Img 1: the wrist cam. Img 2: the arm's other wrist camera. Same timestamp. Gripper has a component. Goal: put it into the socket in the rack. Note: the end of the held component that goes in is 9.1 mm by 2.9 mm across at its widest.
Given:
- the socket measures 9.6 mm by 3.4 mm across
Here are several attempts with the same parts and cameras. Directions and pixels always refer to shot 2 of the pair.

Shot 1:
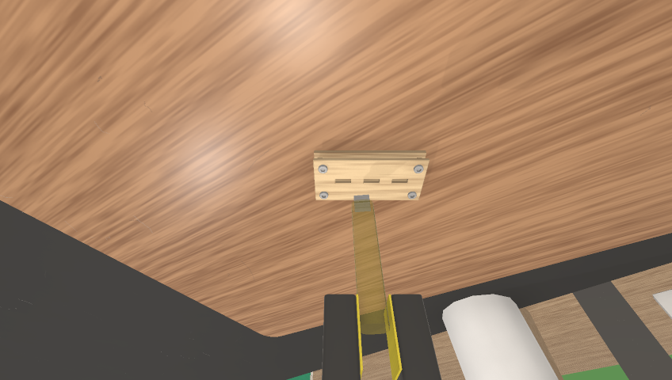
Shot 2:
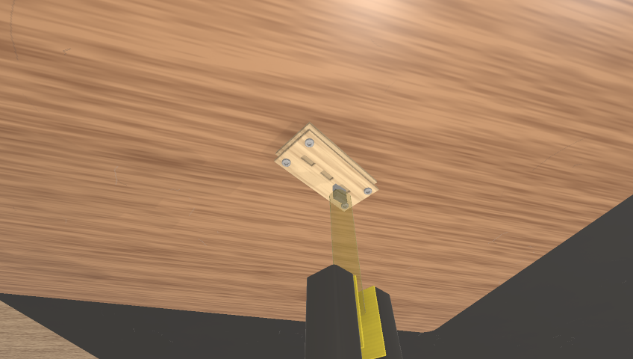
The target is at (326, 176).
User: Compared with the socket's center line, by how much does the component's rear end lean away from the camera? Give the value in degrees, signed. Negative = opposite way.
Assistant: 0
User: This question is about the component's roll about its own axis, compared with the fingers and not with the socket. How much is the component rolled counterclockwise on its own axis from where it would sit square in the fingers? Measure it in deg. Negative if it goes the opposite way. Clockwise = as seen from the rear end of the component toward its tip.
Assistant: 6
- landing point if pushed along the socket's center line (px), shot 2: (338, 178)

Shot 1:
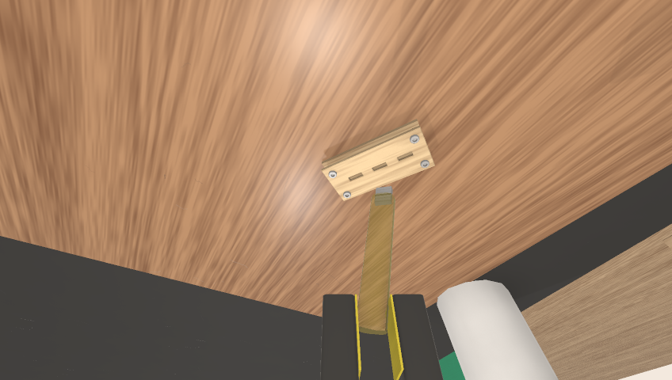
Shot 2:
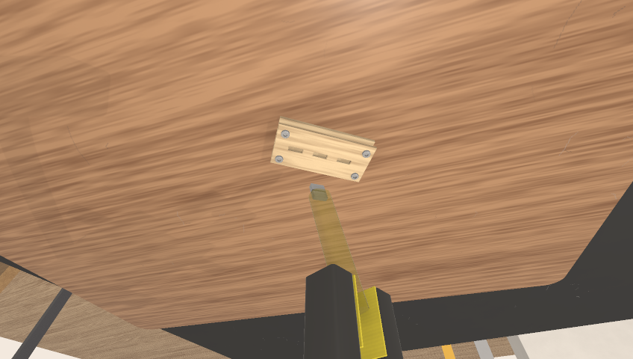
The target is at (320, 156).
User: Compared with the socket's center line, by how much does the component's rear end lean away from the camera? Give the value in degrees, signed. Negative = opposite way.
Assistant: 3
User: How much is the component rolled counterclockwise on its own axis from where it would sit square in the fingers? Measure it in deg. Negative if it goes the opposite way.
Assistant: 21
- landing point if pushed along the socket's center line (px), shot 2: (316, 160)

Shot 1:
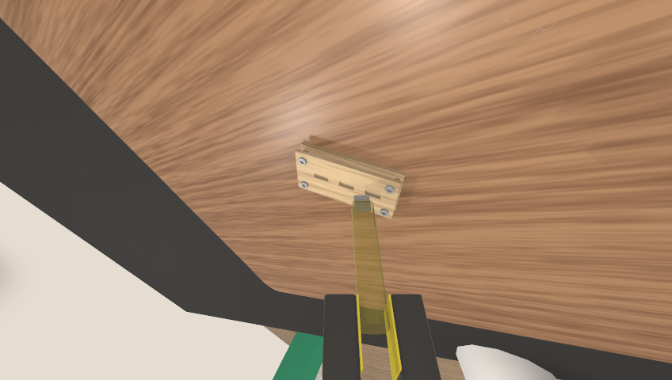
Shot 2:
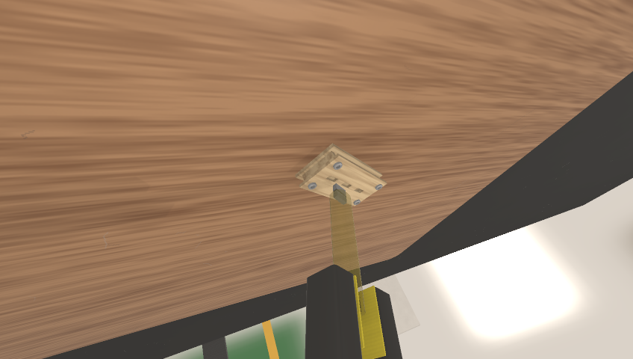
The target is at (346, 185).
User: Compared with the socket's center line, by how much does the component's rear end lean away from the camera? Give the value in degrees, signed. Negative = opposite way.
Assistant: -20
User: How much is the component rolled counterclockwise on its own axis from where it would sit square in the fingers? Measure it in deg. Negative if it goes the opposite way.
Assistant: 0
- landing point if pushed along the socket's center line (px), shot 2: (336, 182)

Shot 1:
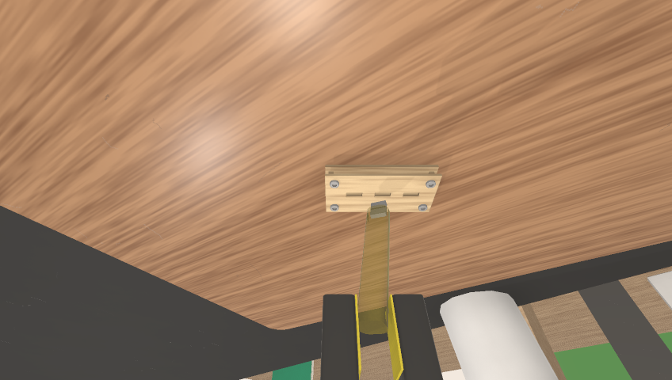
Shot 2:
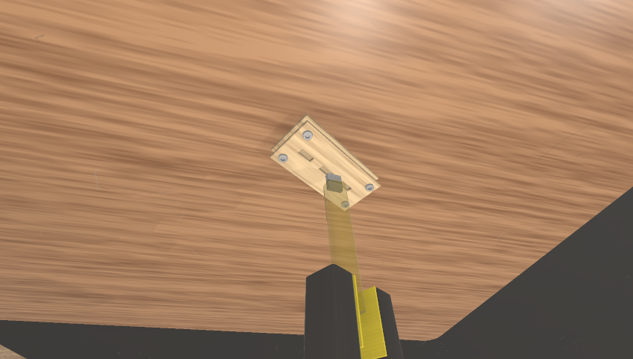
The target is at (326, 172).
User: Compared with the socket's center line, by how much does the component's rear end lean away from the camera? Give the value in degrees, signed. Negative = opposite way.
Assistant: 12
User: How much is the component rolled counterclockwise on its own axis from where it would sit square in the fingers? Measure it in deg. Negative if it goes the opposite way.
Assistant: 21
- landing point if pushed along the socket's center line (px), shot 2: (332, 171)
